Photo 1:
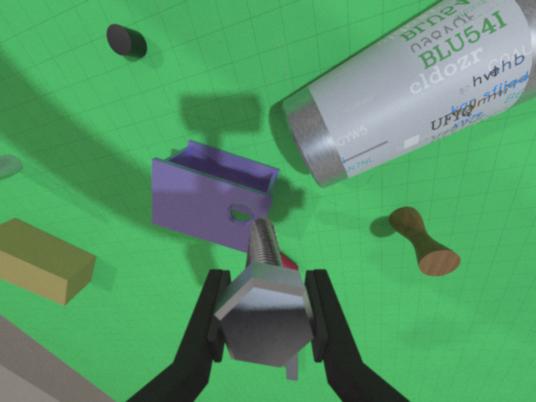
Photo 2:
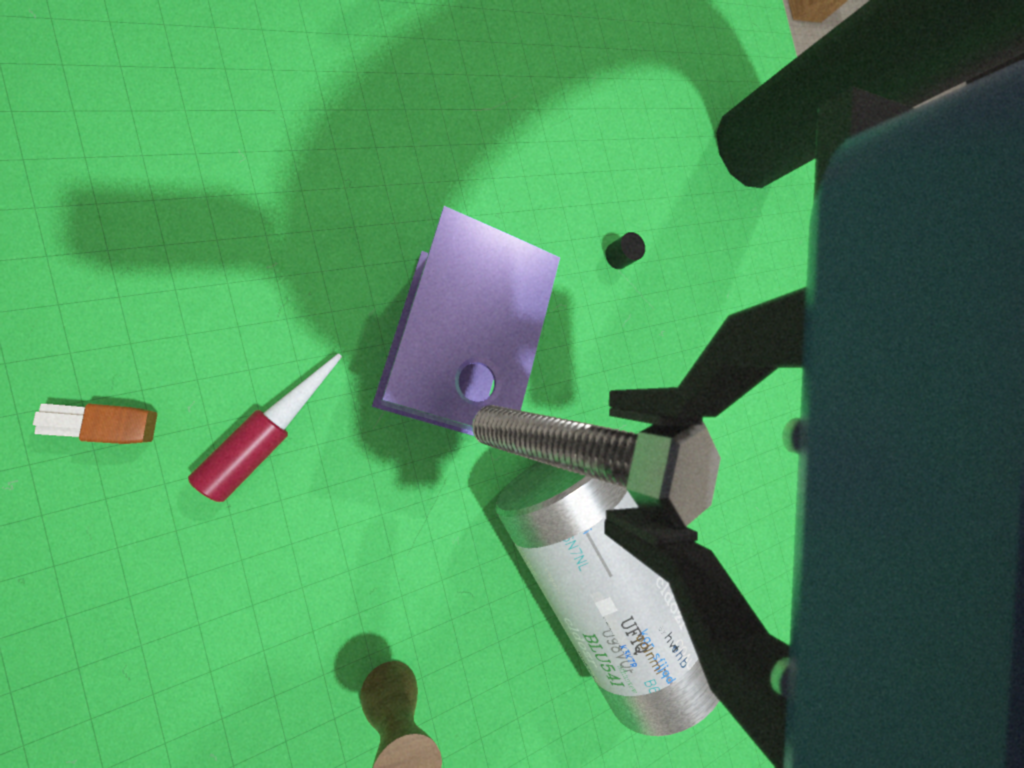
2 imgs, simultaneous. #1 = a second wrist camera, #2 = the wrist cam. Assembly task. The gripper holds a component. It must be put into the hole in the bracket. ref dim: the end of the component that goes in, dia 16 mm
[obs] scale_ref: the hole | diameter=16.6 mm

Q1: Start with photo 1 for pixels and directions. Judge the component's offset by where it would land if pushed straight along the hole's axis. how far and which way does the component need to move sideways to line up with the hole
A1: 18 mm left
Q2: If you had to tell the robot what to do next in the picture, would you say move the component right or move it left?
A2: I'd say move it left.
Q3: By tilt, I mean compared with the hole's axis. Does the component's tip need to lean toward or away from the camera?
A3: It needs to lean toward the camera.
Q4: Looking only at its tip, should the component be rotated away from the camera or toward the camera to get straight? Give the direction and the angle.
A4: Toward the camera, 21°
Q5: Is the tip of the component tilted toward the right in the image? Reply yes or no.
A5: no
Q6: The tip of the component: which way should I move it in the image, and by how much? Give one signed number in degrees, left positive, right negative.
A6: -3°
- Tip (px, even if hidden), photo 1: (262, 228)
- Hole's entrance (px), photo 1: (240, 214)
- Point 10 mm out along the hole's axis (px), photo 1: (236, 222)
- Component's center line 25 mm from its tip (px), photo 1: (263, 242)
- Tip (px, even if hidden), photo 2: (487, 424)
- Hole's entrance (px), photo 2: (478, 381)
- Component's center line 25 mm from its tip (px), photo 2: (531, 435)
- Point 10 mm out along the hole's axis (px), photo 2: (486, 378)
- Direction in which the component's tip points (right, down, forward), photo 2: [-0.64, -0.08, 0.76]
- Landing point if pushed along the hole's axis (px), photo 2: (477, 425)
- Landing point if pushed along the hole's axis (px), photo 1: (265, 217)
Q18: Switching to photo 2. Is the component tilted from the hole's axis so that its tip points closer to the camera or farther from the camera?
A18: Closer
